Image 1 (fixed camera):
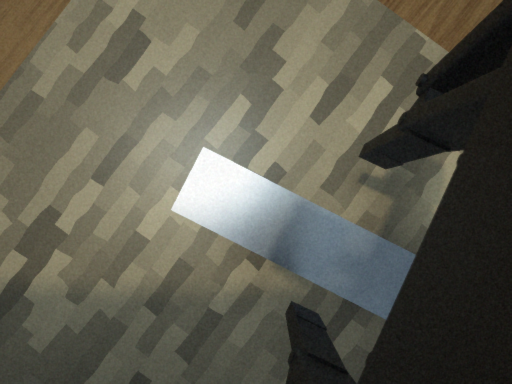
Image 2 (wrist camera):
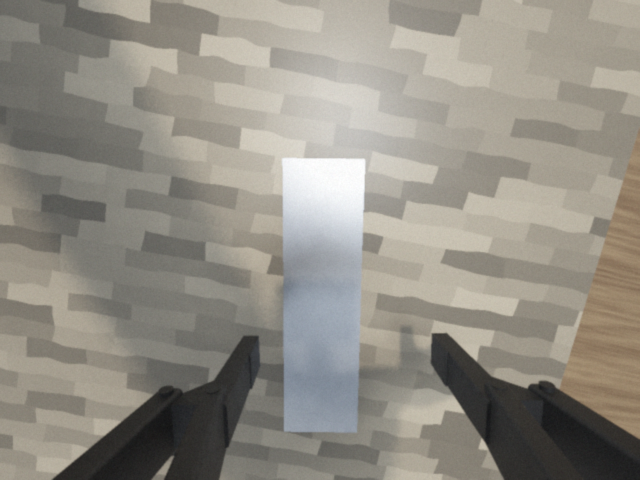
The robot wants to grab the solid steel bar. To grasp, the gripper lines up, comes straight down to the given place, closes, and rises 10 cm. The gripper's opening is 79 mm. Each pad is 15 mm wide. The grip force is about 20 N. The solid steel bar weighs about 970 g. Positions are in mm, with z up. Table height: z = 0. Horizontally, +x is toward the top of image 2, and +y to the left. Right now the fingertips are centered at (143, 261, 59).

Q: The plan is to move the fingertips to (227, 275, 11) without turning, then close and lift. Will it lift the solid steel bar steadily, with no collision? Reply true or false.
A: false

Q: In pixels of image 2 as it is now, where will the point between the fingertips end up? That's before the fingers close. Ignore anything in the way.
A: (316, 170)

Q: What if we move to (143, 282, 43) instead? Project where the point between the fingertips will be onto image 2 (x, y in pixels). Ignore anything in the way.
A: (302, 334)

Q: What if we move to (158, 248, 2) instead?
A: (360, 284)

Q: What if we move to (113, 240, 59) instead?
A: (388, 409)

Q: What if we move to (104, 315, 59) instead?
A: (230, 427)

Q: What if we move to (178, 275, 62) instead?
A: (313, 278)

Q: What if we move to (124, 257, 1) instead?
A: (344, 336)
